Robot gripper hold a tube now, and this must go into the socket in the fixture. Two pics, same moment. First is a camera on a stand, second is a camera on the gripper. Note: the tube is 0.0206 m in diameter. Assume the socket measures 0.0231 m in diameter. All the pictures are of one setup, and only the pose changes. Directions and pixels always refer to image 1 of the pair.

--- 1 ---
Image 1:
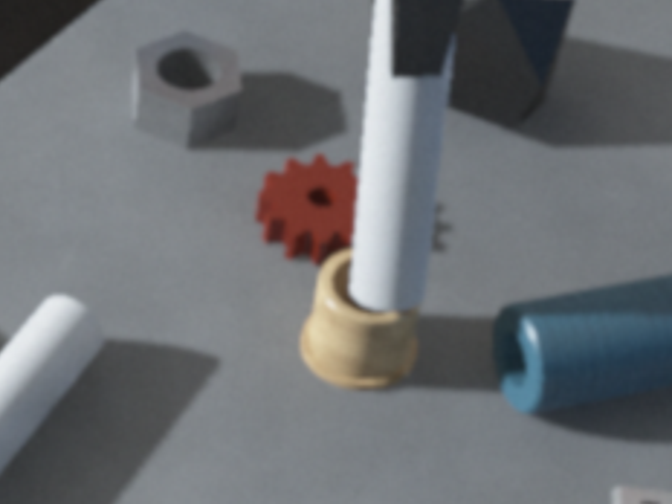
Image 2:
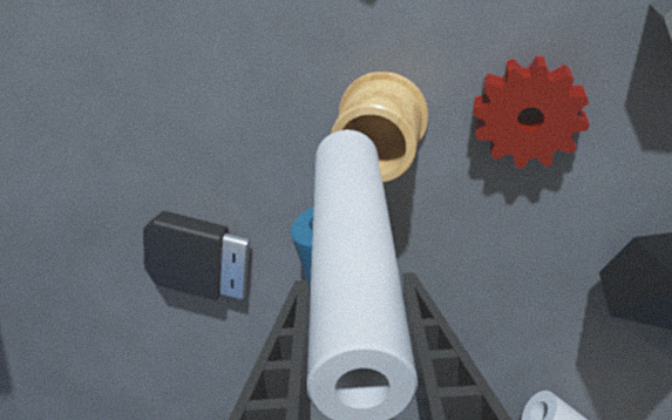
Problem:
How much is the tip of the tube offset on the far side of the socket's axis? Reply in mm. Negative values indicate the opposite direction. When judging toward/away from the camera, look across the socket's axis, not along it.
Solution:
-7

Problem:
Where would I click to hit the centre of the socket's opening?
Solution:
[371, 284]

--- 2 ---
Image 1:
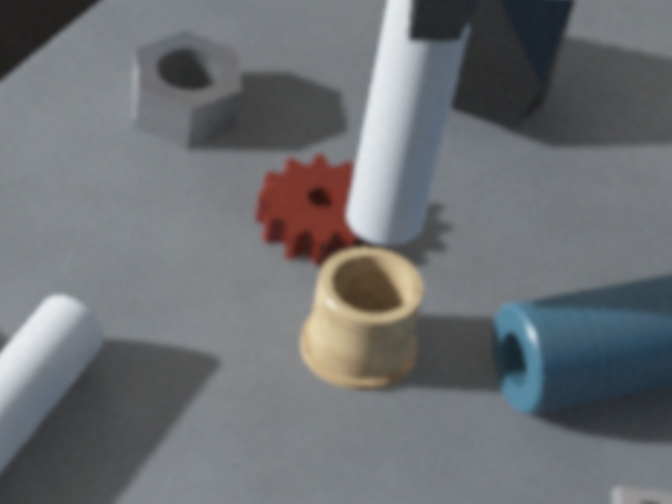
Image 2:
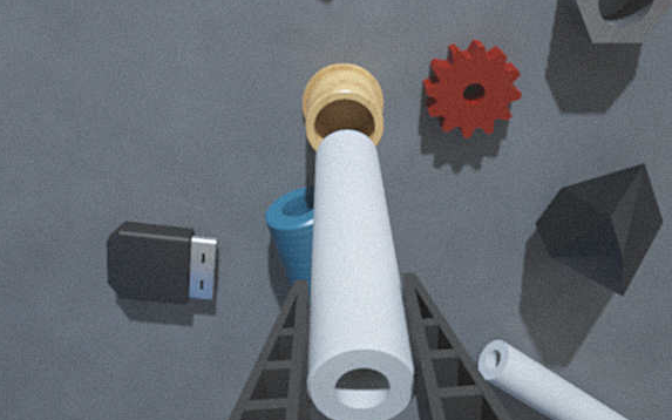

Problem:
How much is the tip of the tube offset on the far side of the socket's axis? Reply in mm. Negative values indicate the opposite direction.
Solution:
0

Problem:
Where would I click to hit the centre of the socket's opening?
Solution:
[371, 284]

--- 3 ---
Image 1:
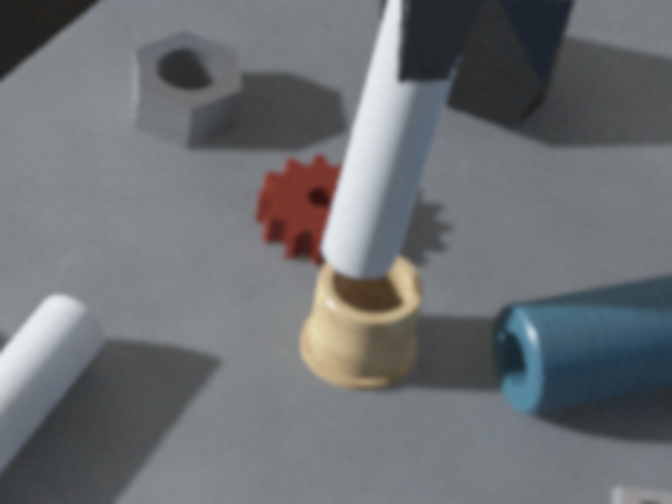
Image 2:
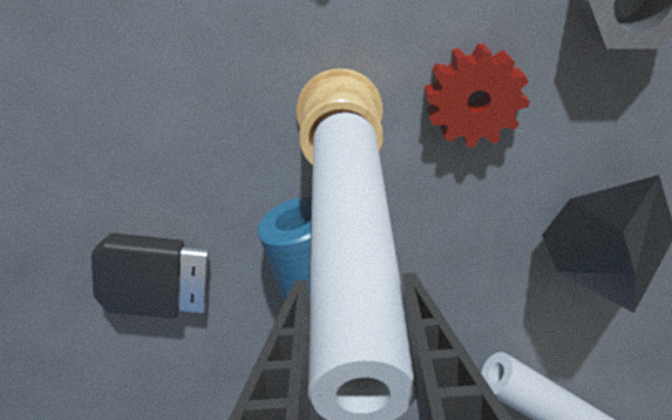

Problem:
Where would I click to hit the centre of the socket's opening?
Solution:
[371, 284]

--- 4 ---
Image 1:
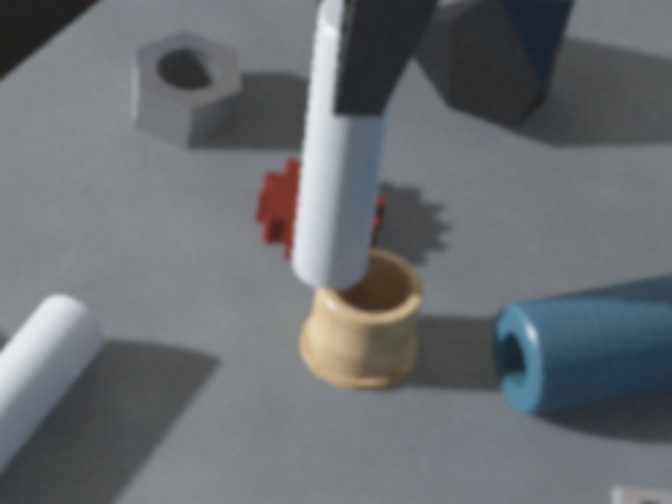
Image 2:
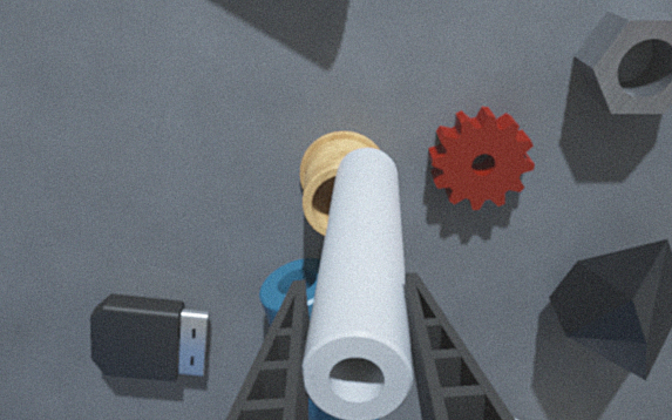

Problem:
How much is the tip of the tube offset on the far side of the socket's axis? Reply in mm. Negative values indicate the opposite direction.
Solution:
5

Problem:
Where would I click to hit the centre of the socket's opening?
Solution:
[371, 284]
